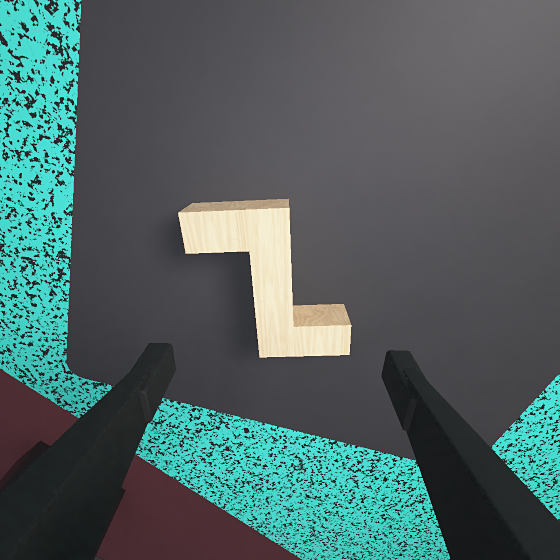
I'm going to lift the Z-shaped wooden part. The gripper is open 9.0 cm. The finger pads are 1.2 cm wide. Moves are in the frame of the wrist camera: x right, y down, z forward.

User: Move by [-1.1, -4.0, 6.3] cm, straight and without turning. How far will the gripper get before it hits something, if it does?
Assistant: All the way
